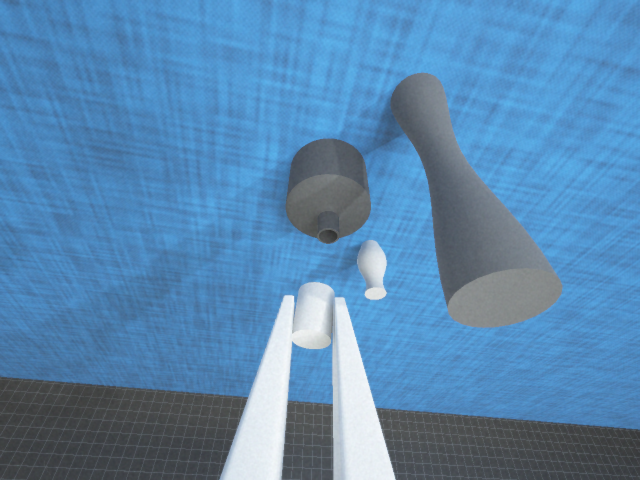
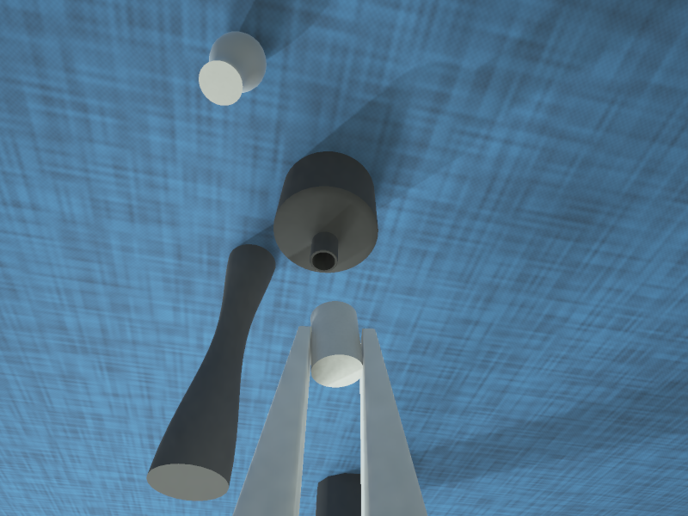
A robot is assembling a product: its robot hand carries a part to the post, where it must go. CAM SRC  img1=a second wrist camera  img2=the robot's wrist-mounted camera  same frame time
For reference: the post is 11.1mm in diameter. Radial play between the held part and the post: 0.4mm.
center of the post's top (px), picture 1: (328, 236)
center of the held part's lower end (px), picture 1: (316, 292)
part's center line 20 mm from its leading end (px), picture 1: (311, 335)
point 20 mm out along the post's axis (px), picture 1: (328, 268)
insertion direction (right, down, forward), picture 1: [0.02, -0.72, 0.69]
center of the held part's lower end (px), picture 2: (333, 317)
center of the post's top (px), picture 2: (323, 261)
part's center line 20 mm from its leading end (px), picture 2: (337, 366)
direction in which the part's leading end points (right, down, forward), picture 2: [-0.07, -0.62, 0.78]
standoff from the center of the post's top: 31.8 mm
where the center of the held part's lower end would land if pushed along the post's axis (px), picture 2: (336, 258)
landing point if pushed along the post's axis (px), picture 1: (318, 238)

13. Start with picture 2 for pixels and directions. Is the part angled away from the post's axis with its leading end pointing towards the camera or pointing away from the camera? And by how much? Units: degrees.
0°

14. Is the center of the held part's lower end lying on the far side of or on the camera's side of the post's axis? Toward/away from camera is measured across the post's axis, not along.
camera's side

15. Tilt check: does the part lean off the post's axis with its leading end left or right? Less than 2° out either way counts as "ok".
left

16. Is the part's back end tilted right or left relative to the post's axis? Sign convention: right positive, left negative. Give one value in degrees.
4

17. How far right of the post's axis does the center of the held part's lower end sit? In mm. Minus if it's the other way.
4.8

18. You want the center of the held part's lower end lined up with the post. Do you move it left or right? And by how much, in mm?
left, 4.8 mm

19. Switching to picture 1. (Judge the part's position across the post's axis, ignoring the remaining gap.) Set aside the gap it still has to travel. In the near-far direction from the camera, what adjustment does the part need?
Move it nearer the camera.

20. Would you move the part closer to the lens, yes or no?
Yes
